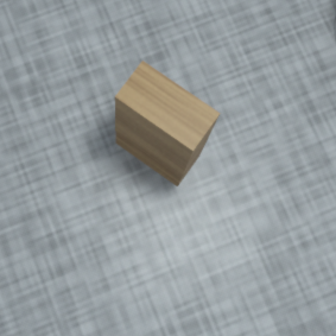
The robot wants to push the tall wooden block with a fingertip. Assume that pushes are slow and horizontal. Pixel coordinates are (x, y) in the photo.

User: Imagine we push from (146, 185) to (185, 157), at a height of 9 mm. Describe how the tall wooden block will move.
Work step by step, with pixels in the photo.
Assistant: In the photo, it goes mostly right.
The center of mass is at (161, 130). Projected to the push's height, it's at (158, 147).
The push's line passes below the center of mass.
Pushing right, below the center of mass, turns it counterclockwise.
Answer: It slides, and turns counterclockwise by about 20° (seen from above).
